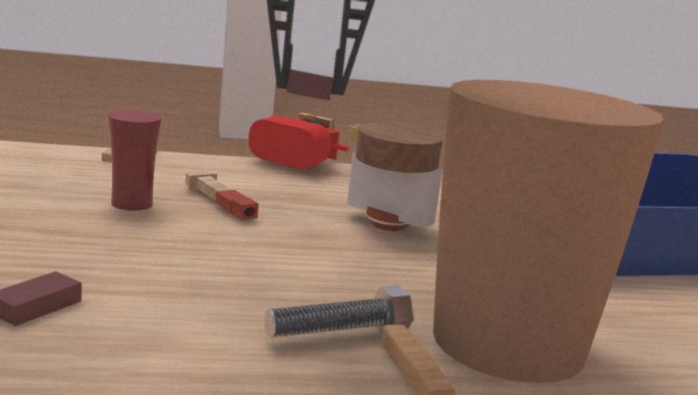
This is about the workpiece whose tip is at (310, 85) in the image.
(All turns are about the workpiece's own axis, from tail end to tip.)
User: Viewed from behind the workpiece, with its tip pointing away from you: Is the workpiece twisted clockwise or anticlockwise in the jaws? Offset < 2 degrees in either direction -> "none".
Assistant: Anticlockwise
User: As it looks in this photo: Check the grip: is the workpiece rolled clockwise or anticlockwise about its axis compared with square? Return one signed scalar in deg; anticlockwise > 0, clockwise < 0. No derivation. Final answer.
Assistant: -5
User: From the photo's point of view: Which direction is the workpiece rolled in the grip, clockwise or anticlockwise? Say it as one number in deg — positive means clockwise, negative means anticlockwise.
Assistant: 5
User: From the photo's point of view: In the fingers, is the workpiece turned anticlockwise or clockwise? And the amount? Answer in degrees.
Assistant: Clockwise, 5 degrees
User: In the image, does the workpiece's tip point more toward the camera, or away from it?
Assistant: Toward
